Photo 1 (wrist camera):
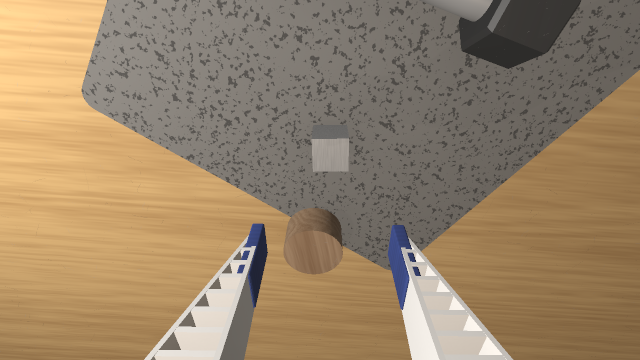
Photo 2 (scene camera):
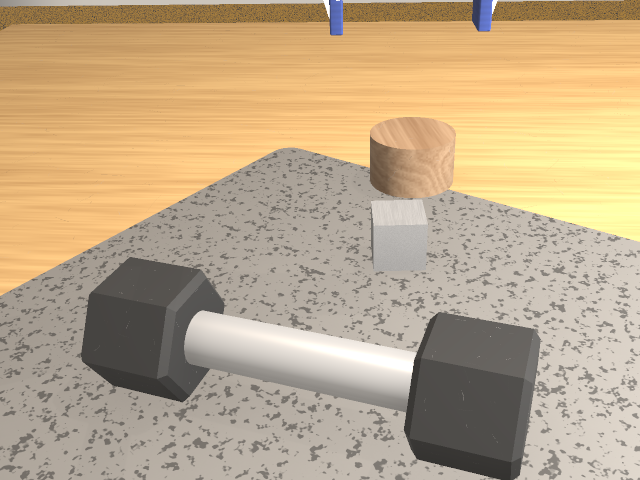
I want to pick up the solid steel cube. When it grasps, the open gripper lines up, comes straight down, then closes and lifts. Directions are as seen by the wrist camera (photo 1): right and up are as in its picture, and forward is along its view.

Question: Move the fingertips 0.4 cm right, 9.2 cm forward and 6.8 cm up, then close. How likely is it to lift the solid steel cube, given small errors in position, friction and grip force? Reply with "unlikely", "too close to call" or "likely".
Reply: likely
